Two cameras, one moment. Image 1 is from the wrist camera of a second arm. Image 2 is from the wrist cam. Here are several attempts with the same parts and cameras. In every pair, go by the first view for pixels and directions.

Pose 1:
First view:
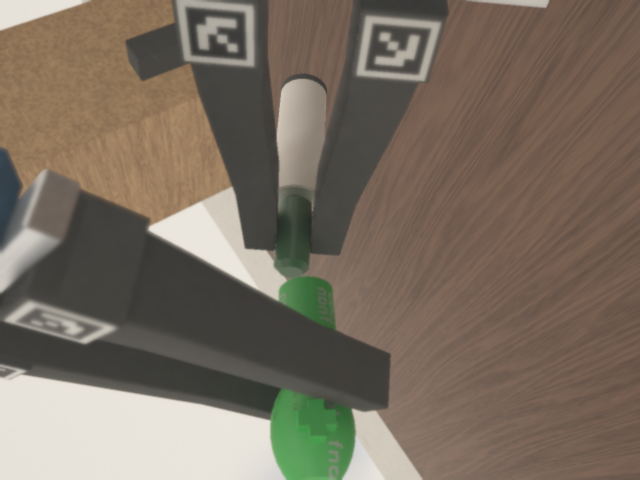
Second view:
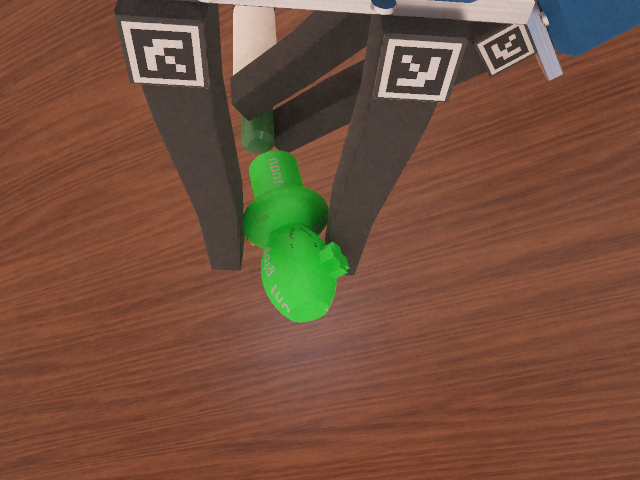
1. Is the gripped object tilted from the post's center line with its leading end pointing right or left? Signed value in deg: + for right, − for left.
-5
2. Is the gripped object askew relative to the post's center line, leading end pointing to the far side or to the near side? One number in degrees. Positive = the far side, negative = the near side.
6
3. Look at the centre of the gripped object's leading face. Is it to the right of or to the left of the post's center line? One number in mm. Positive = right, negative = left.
5
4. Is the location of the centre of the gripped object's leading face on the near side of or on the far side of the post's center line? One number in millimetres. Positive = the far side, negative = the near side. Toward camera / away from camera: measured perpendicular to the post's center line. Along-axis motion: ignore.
-2
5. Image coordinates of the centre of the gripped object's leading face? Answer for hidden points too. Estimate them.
(305, 290)
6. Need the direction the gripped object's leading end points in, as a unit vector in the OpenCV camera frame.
[-0.06, -0.80, 0.60]
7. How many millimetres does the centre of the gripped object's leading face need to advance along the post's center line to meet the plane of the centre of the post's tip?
7 mm

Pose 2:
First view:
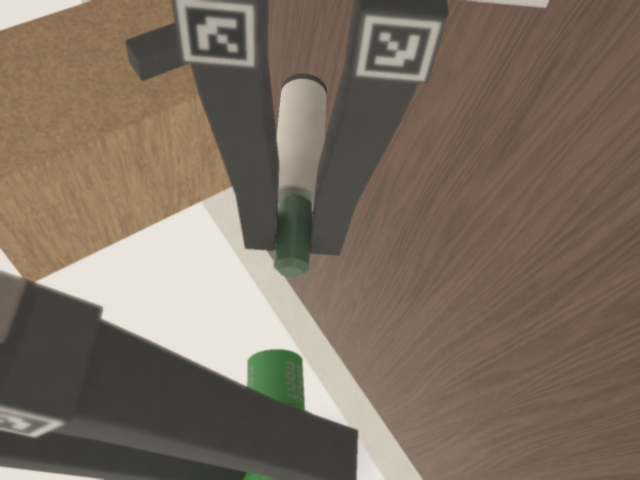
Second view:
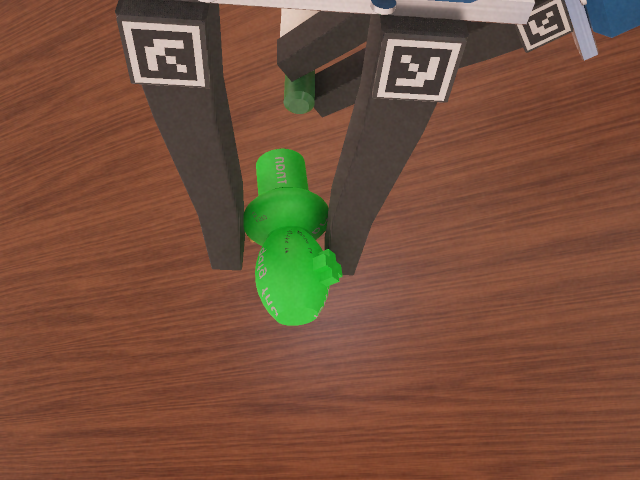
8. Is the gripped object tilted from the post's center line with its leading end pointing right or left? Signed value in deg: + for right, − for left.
-5
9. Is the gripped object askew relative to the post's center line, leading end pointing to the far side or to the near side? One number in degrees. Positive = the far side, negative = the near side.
5
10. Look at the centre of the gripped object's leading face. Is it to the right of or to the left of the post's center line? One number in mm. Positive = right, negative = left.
-3
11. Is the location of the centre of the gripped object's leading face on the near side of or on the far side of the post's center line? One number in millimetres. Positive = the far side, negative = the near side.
5
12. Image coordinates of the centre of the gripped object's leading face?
(275, 360)
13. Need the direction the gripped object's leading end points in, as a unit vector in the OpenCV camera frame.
[-0.06, -0.81, 0.58]
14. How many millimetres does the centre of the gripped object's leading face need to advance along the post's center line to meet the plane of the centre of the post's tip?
28 mm

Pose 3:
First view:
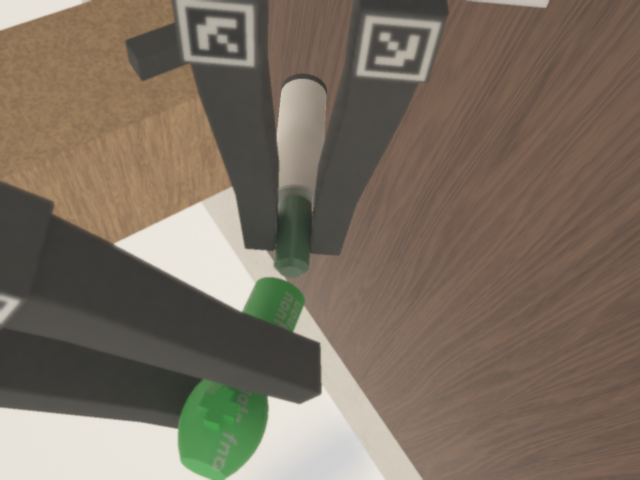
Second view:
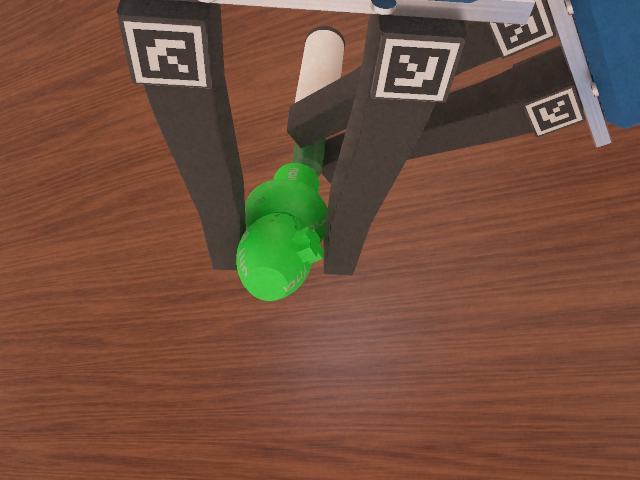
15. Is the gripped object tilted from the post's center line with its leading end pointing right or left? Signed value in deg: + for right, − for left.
16
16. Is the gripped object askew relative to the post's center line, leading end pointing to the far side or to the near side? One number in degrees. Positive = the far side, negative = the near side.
8
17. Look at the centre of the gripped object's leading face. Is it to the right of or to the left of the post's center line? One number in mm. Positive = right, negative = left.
-3
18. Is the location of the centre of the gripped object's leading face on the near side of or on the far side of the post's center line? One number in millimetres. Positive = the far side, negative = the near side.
1
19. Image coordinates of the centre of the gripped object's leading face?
(280, 293)
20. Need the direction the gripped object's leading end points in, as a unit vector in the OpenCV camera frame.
[0.30, -0.73, 0.62]
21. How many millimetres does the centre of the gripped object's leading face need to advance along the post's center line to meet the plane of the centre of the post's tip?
7 mm

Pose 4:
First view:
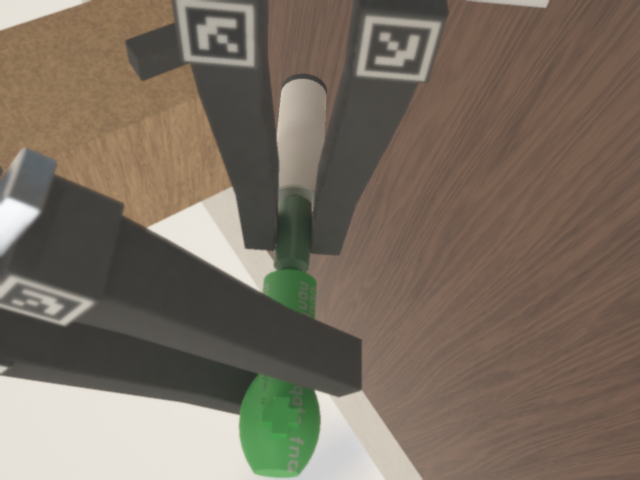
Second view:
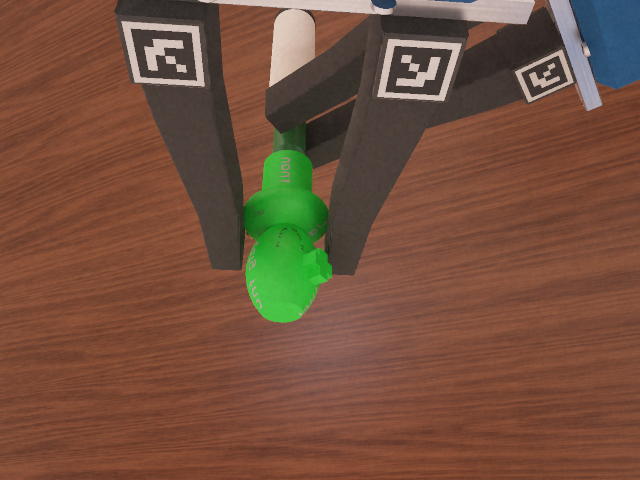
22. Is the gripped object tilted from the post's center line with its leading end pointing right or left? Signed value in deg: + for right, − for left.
0
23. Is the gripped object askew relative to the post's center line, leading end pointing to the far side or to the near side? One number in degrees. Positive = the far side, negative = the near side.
0
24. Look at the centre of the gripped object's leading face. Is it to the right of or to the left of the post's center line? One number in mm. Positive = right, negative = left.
0
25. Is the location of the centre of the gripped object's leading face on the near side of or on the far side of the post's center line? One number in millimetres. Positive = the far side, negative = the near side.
0
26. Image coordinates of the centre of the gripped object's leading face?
(290, 281)
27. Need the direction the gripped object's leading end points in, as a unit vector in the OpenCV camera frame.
[0.04, -0.86, 0.52]
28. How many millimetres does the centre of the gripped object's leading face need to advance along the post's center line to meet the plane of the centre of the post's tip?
3 mm
